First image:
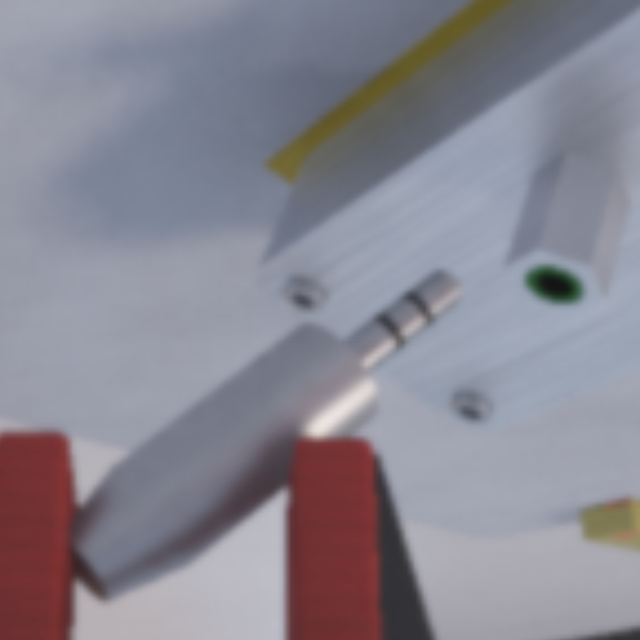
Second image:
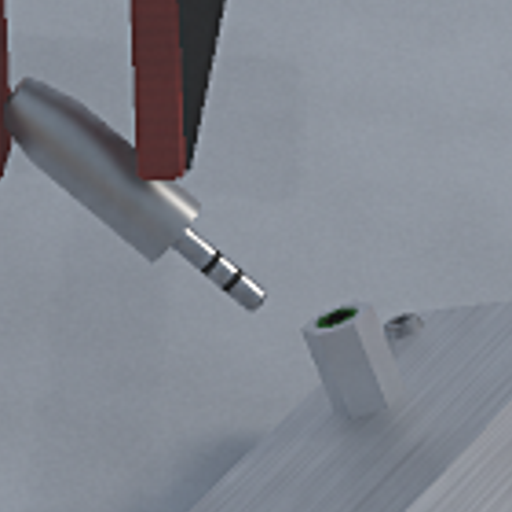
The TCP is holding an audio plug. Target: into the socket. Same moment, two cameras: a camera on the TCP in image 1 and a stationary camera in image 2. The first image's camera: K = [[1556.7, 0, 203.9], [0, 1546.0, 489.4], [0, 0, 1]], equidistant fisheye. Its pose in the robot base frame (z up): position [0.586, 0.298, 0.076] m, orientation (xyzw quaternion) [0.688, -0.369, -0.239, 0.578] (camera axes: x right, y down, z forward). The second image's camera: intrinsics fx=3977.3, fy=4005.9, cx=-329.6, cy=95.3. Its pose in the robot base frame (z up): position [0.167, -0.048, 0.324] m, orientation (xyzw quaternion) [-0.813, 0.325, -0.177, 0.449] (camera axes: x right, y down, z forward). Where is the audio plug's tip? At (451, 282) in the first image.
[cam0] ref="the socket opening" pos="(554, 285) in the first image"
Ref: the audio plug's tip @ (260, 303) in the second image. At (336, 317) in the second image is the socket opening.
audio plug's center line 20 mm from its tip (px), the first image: (282, 413)
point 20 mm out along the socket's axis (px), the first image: (498, 473)
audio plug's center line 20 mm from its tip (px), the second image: (139, 202)
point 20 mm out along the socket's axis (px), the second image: (279, 175)
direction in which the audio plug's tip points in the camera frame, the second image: [0.77, 0.64, 0.04]
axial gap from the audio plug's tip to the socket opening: 0.004 m
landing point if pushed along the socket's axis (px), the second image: (272, 334)
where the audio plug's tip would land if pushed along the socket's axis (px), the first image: (464, 244)
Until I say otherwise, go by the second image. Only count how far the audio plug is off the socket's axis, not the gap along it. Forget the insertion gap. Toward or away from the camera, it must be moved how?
Toward the camera
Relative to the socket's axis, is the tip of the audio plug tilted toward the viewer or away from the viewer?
toward
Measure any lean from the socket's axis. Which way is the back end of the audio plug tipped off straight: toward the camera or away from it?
The back end is tipped away from the camera.
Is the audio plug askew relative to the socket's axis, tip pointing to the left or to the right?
right
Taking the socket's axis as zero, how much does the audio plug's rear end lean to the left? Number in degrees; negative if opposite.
28
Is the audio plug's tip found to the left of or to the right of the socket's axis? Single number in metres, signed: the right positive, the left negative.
-0.008
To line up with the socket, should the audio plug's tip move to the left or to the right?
right
